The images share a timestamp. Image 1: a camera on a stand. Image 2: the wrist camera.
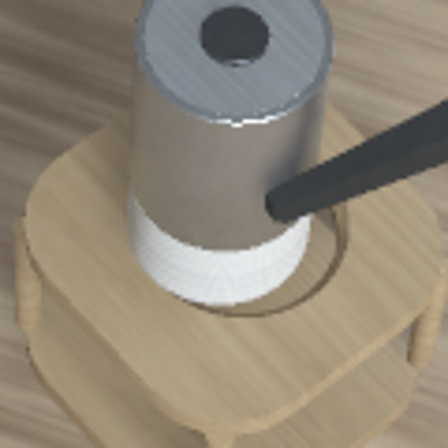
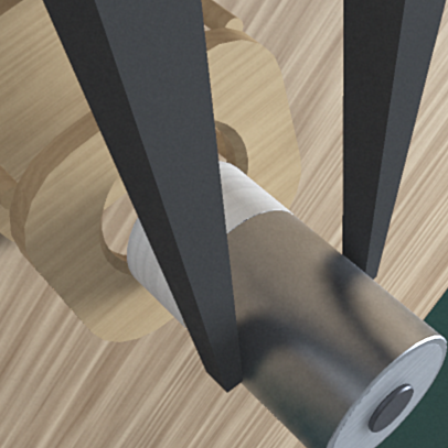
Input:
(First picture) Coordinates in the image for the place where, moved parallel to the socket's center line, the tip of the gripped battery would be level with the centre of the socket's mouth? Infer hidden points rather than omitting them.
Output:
(217, 233)
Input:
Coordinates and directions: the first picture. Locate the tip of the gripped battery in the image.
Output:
(217, 225)
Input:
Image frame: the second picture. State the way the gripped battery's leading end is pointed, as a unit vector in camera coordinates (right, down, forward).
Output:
[-0.68, -0.61, 0.40]
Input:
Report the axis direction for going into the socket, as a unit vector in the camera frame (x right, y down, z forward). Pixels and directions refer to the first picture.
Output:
[-0.05, 0.56, 0.83]
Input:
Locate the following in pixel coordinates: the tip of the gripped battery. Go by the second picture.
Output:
(189, 225)
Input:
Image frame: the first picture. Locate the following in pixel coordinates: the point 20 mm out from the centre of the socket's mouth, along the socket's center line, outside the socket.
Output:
(247, 165)
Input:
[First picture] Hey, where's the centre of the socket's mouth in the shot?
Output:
(241, 222)
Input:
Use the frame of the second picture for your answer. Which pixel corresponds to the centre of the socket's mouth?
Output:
(178, 202)
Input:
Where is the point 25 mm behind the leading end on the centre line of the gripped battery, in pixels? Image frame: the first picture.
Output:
(224, 152)
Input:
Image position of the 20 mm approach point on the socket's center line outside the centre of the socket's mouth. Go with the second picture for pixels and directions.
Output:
(237, 255)
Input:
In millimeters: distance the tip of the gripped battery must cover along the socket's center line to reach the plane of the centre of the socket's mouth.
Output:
2.9 mm
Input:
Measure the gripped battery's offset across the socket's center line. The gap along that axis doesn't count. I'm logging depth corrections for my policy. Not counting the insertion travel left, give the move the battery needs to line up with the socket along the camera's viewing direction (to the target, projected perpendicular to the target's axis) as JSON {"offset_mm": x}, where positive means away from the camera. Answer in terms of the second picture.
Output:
{"offset_mm": -4.6}
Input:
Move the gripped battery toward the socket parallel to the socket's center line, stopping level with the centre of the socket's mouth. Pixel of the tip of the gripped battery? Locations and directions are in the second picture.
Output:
(180, 218)
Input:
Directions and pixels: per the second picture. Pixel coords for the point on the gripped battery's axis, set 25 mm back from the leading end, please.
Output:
(263, 293)
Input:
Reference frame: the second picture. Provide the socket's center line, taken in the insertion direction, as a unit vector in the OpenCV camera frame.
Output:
[-0.68, -0.61, 0.40]
